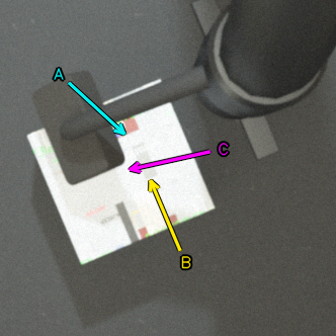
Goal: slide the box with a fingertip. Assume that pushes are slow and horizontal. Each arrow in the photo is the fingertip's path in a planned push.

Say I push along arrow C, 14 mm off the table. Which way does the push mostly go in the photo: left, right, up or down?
left

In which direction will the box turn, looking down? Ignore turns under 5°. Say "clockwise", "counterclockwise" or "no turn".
no turn
